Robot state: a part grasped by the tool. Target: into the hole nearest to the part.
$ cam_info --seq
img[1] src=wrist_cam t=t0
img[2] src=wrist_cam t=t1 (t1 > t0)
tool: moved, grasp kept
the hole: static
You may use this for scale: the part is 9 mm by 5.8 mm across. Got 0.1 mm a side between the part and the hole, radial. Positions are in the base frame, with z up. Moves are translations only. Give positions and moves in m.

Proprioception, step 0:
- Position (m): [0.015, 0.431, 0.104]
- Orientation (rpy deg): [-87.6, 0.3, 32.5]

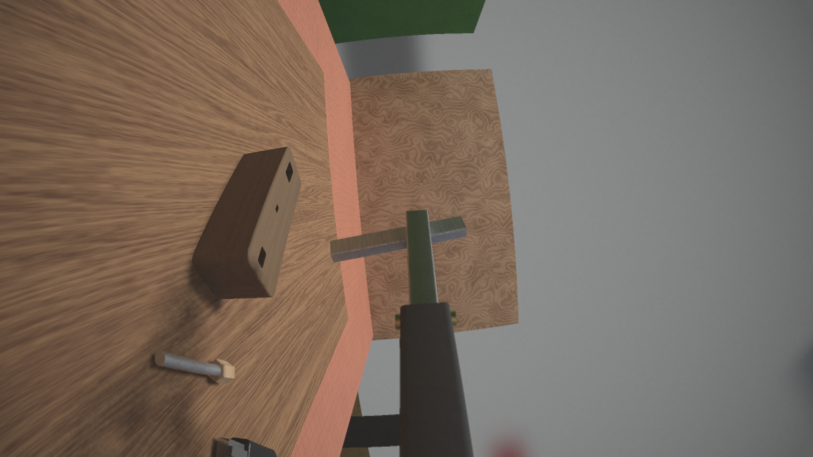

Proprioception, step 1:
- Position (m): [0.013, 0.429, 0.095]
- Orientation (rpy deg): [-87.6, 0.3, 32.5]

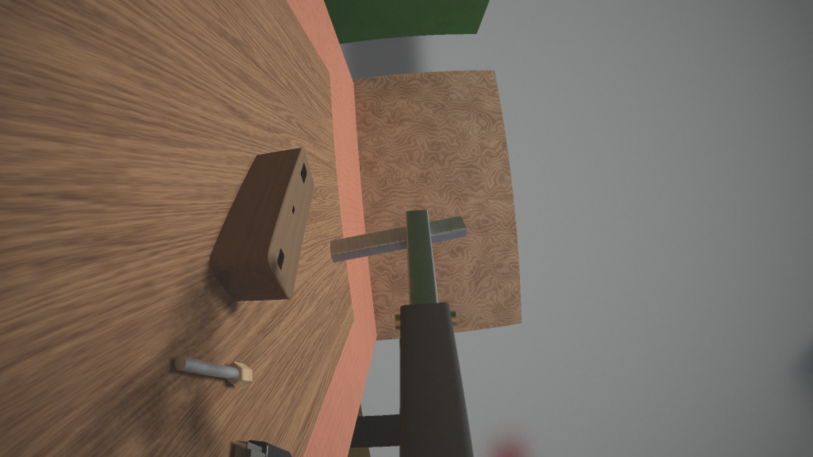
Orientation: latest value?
[-87.6, 0.3, 32.5]
